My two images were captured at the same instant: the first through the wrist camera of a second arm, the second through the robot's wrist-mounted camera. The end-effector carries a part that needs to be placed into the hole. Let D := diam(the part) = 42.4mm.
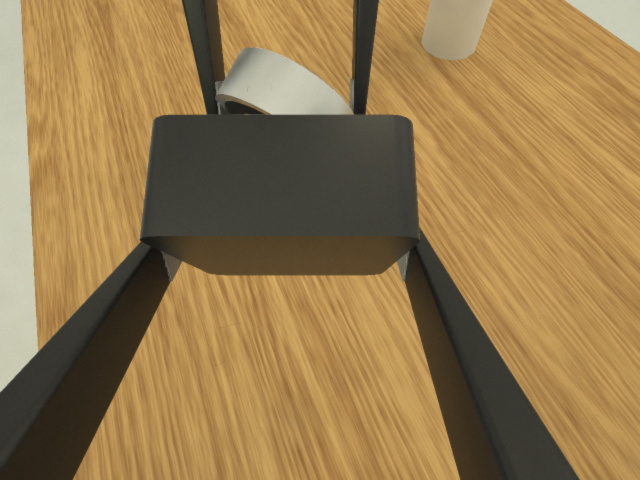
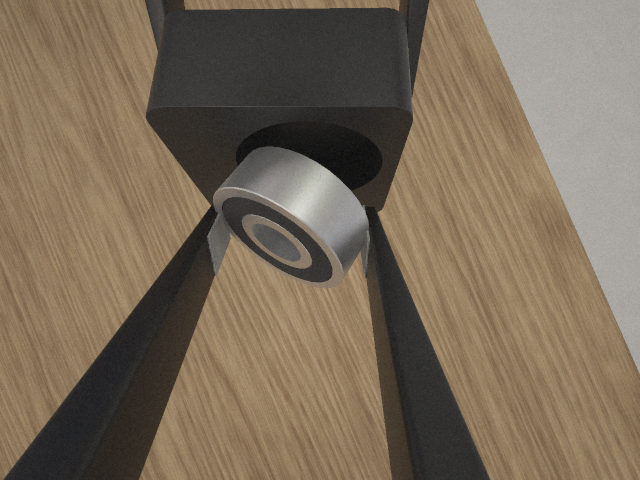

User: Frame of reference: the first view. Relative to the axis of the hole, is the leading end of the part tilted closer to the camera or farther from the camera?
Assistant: Farther
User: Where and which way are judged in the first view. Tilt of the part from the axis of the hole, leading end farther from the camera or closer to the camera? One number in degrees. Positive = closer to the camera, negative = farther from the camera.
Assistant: -16
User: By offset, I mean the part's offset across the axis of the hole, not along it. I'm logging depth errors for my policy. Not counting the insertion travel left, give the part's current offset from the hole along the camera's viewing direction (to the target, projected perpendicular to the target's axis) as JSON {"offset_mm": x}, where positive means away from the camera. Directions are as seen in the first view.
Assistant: {"offset_mm": 2.9}
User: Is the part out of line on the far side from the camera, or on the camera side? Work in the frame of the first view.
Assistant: On the far side from the camera, 2.9 mm.
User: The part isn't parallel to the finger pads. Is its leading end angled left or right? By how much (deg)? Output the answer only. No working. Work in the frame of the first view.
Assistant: 29 degrees left
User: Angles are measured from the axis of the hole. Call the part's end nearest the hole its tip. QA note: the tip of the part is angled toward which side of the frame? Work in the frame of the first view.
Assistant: Left
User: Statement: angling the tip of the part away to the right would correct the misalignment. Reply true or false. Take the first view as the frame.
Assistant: true
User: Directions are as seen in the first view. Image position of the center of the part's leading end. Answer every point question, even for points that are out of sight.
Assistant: (275, 135)
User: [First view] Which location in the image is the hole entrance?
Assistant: (269, 162)
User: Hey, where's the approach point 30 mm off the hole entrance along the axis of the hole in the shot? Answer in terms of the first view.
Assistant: (272, 77)
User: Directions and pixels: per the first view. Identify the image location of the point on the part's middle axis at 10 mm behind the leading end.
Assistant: (290, 108)
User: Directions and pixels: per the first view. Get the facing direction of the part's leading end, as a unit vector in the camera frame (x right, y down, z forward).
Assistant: [-0.48, 0.88, -0.02]
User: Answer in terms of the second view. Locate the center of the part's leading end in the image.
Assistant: (304, 203)
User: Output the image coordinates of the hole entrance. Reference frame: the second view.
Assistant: (309, 165)
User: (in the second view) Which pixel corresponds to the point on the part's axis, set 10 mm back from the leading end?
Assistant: (286, 228)
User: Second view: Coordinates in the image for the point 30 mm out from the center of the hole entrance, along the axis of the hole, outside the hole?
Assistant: (306, 263)
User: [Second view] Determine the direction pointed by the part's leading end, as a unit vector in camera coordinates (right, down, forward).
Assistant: [0.50, -0.76, 0.43]
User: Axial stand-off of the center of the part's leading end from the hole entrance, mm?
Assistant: 11.0 mm
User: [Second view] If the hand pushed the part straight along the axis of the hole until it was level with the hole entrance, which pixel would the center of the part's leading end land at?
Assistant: (305, 170)
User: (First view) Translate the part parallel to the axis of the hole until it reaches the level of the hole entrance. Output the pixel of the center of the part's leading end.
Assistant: (274, 167)
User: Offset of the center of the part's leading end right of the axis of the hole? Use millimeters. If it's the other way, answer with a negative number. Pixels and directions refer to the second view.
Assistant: -1.1
